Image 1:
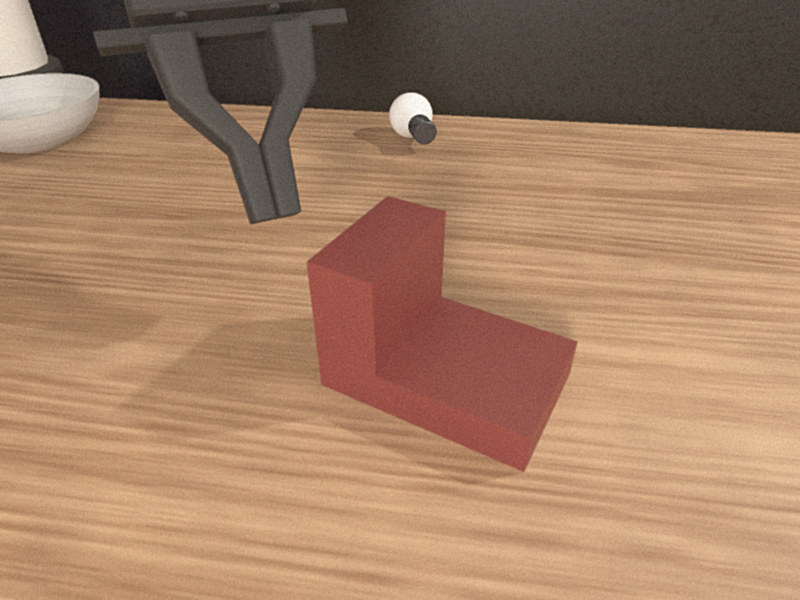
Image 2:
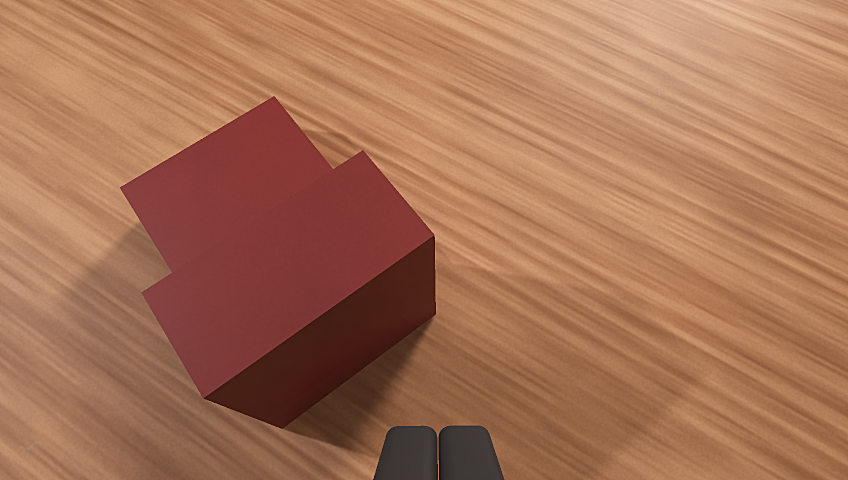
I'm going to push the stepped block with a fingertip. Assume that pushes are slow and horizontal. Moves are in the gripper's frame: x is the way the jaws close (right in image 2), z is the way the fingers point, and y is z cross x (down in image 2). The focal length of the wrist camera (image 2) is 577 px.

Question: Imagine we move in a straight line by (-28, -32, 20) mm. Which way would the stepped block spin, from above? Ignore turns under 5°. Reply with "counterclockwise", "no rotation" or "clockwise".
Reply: no rotation

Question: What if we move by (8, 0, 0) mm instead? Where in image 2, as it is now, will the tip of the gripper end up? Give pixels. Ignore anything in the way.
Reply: (478, 468)

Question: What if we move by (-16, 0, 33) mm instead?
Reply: (372, 395)

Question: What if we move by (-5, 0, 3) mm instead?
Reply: (410, 460)

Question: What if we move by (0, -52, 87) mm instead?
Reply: (433, 170)

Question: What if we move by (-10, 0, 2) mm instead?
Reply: (385, 464)

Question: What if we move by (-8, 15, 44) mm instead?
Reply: (409, 430)

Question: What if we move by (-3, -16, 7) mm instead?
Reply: (419, 371)
